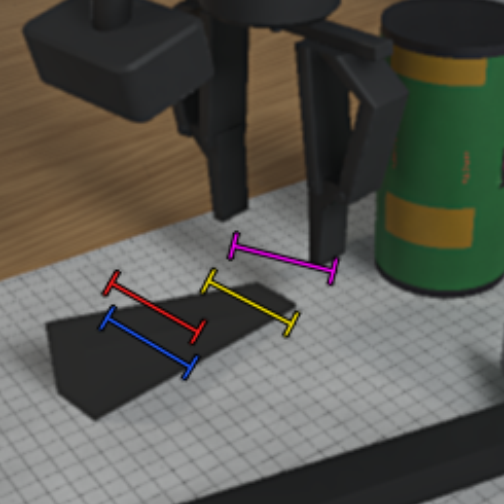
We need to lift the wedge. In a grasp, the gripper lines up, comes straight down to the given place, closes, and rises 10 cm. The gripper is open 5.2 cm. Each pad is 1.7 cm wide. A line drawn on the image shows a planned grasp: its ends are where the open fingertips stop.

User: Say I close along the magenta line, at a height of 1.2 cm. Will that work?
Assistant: No
